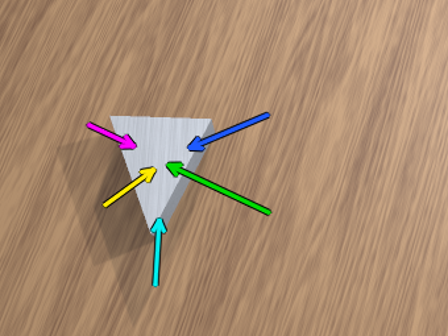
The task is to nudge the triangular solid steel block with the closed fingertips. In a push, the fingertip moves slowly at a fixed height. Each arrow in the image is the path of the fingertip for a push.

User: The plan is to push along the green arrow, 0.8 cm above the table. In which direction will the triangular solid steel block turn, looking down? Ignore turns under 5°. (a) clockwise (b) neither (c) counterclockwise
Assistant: b
